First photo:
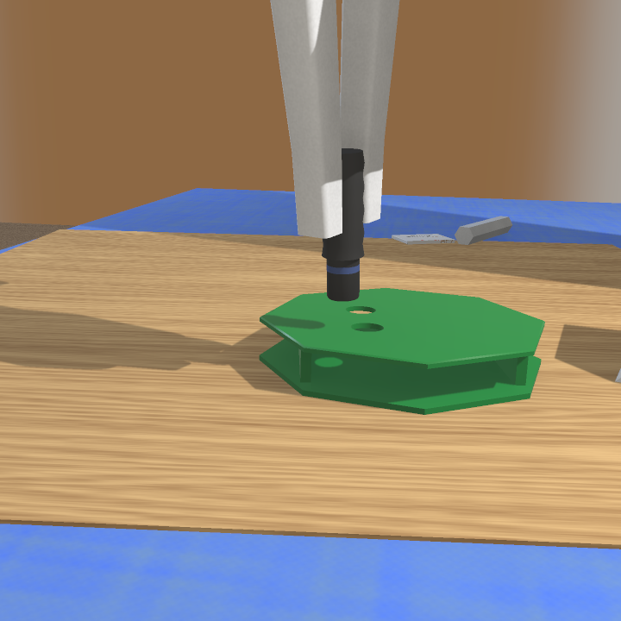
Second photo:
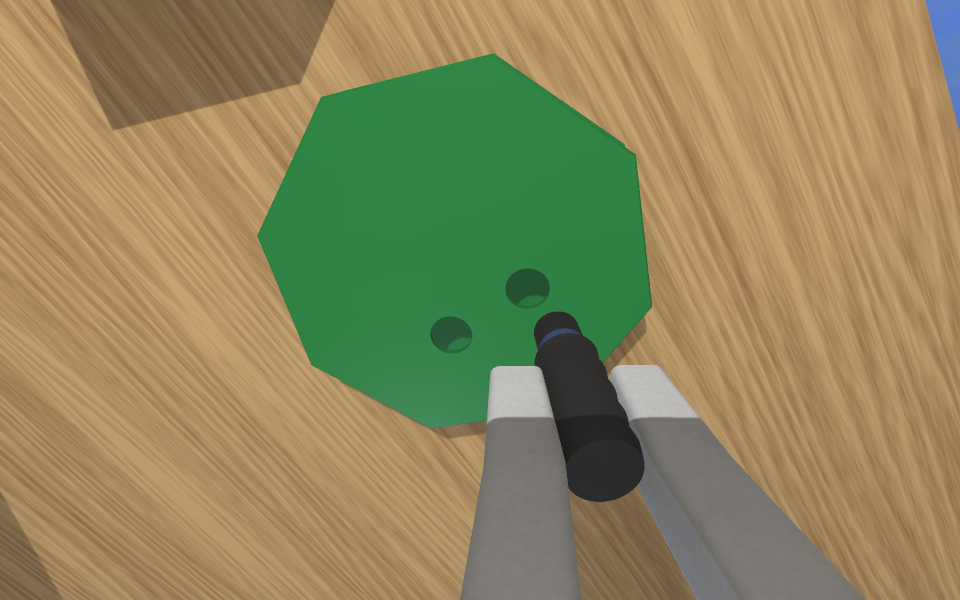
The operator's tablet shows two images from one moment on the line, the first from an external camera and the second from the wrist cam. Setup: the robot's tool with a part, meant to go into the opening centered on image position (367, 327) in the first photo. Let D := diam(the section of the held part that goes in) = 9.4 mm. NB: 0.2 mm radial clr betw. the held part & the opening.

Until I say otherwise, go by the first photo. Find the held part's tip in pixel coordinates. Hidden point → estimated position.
[343, 296]
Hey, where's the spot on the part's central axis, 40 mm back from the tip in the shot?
[342, 157]
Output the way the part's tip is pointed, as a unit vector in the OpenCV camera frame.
[0.02, 0.94, 0.33]
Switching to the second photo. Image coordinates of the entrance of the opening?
[527, 289]
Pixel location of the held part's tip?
[555, 330]
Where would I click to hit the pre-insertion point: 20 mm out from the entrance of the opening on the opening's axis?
[529, 332]
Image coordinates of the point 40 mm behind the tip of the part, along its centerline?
[601, 462]
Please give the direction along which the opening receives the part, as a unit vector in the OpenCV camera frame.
[0.06, -0.43, 0.90]
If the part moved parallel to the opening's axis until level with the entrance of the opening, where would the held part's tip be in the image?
[553, 310]
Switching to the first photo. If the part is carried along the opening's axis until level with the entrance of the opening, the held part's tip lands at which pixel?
[342, 328]
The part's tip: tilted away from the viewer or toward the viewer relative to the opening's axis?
away
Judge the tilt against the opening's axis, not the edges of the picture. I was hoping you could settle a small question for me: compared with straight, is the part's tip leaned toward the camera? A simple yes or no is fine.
No
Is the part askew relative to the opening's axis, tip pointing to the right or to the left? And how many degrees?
right, 2.1°
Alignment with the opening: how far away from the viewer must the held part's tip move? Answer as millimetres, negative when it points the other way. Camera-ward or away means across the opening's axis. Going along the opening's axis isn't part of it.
+2.6
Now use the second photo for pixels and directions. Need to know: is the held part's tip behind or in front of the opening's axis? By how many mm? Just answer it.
behind, 5.8 mm
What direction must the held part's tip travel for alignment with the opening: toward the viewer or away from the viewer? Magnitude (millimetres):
toward, 5.8 mm
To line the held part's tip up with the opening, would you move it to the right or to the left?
left
